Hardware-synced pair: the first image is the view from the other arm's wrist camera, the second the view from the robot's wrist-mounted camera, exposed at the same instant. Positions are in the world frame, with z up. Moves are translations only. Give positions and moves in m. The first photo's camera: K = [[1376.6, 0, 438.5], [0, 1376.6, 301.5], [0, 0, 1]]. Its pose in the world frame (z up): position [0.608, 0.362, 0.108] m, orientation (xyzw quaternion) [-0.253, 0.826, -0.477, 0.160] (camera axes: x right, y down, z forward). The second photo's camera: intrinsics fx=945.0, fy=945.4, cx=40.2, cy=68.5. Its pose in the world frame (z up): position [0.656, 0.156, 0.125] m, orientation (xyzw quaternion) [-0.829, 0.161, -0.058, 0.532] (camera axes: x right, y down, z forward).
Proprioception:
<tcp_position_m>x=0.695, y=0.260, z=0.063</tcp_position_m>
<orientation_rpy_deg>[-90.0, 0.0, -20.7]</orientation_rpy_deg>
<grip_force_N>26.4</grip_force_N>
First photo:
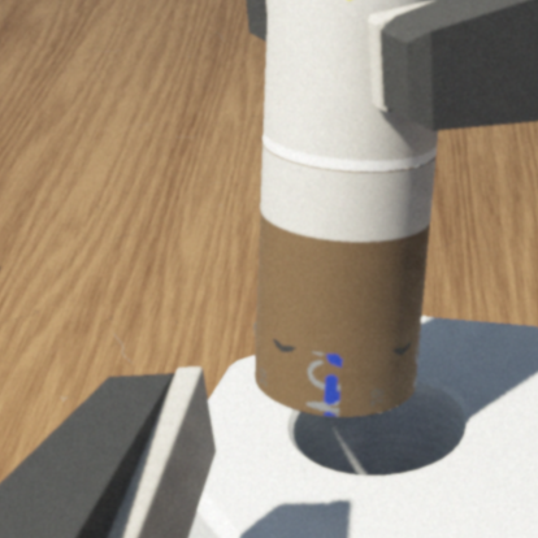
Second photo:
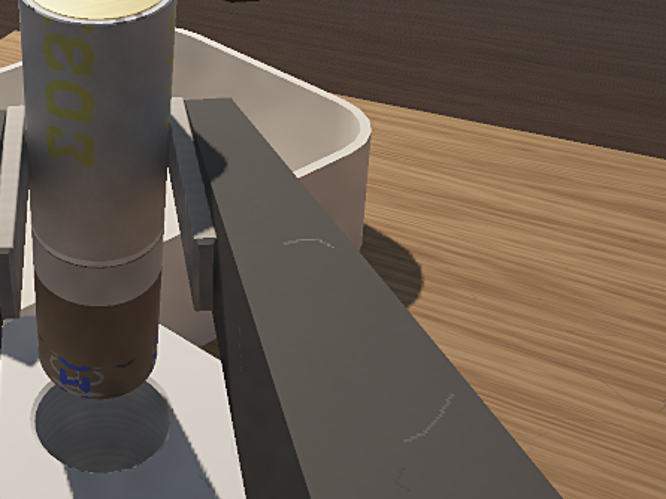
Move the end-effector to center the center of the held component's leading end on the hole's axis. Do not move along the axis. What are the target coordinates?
x=0.693, y=0.255, z=0.063
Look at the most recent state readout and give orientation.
[-90.0, 0.0, -20.7]
